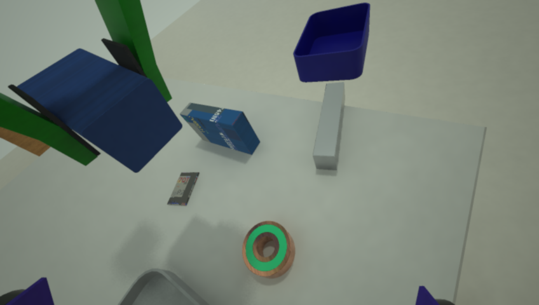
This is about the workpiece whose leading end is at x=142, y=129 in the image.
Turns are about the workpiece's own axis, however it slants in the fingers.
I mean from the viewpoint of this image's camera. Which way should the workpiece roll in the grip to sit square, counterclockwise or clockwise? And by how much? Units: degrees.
4.3° clockwise
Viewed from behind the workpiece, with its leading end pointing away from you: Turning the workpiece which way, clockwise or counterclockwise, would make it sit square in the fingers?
Counterclockwise
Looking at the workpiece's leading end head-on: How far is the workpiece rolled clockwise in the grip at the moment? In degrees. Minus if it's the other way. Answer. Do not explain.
-4.3
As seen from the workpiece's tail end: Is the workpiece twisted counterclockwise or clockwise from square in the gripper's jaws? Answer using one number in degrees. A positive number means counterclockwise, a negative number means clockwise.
-4.3
